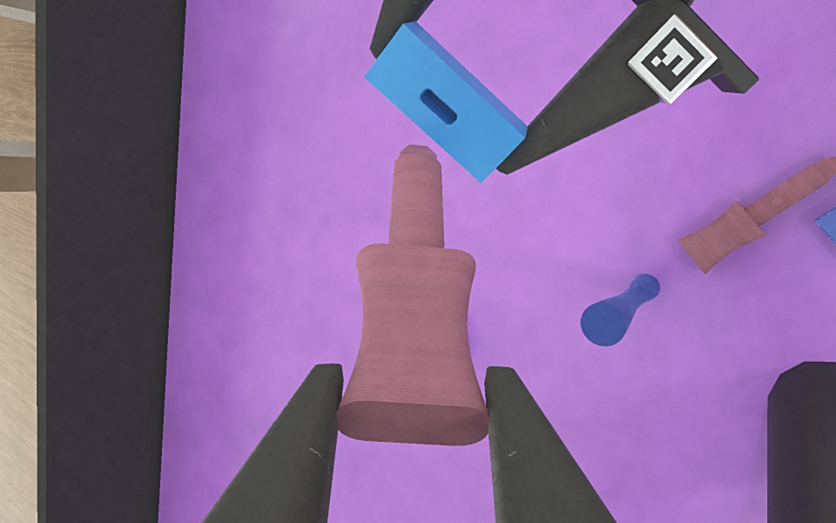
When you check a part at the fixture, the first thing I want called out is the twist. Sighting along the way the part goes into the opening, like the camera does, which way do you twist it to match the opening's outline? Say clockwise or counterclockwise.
clockwise
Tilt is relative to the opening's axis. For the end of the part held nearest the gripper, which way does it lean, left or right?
right
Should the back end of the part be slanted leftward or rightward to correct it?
It should be slanted leftward.
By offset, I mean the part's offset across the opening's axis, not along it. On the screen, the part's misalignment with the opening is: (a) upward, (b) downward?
(b) downward
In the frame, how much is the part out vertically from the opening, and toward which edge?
12.2 mm, toward the bottom edge
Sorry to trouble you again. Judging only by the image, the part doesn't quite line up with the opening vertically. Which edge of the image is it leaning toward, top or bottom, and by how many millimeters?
Bottom, 12.2 mm
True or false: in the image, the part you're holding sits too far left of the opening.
True
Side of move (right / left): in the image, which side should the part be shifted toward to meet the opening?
Right
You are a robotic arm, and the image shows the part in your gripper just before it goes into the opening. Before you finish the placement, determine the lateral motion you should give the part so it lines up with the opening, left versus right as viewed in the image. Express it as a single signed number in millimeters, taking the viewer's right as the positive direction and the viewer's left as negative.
+6.1 mm
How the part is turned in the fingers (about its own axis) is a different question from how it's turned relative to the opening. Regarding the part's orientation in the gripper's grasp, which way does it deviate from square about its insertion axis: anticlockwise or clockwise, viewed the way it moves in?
Clockwise
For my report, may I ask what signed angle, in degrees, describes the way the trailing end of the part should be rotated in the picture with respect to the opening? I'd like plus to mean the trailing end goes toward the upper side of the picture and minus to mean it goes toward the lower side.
+17°
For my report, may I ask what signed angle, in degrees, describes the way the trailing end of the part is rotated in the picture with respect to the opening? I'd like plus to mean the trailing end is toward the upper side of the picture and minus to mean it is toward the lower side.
-17°
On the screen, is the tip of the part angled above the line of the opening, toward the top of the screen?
Yes
